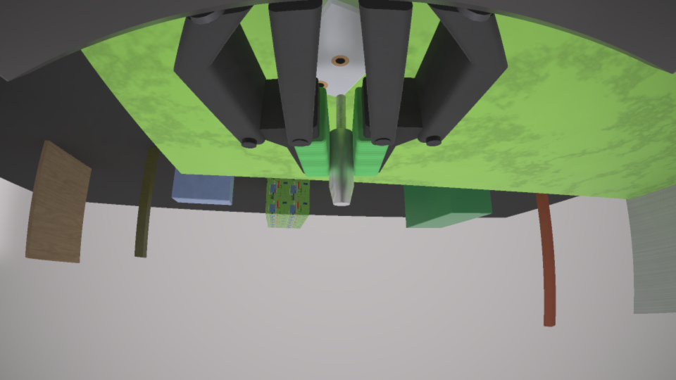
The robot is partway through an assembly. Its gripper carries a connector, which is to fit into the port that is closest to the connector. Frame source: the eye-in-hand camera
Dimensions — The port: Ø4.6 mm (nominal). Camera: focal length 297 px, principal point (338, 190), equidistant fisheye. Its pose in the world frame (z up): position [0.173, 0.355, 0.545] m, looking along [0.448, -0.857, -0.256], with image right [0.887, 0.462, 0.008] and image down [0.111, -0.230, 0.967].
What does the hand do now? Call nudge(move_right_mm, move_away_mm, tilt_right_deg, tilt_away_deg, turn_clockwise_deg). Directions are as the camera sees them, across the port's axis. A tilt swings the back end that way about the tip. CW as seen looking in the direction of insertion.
nudge(0.0, 0.1, 0, 0, 0)
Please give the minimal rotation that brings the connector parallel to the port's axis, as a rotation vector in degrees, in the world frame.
[0, 0, 0]
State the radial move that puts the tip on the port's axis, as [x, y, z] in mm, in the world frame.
[0.0, -0.1, 0.0]
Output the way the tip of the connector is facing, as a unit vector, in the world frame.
[0.00, 0.00, -1.00]
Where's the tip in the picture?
(340, 95)
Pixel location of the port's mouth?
(340, 60)
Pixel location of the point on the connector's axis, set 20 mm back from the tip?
(341, 137)
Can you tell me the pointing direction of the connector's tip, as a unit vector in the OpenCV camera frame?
[0.00, -0.97, 0.26]
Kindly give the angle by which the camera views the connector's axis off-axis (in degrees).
57 degrees
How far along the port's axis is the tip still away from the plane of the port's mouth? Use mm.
20 mm
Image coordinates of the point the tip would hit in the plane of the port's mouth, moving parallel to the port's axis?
(340, 60)
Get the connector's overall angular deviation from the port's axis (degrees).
0 degrees
